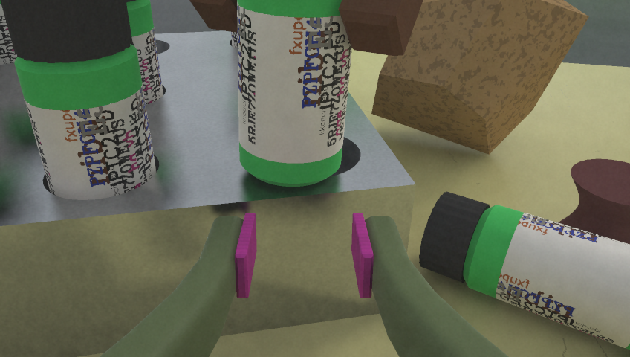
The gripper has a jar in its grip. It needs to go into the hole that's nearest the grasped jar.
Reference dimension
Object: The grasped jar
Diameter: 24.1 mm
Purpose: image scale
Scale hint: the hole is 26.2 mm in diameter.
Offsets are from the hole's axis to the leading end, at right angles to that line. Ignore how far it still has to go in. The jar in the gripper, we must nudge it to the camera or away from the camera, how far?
Away from the camera, 8 mm.
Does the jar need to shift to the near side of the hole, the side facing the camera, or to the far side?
far
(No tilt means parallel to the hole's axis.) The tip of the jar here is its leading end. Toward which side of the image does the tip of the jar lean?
Left
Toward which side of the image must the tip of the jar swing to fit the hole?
Right
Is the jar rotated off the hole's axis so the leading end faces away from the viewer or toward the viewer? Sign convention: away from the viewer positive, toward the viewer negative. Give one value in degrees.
-1
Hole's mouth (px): [309, 152]
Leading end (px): [290, 165]
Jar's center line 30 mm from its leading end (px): [295, 40]
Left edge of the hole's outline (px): [257, 152]
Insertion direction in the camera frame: [-0.01, 0.86, 0.50]
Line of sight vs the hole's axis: 62°
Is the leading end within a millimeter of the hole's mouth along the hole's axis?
Yes
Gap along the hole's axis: 1 mm
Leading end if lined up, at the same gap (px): [309, 149]
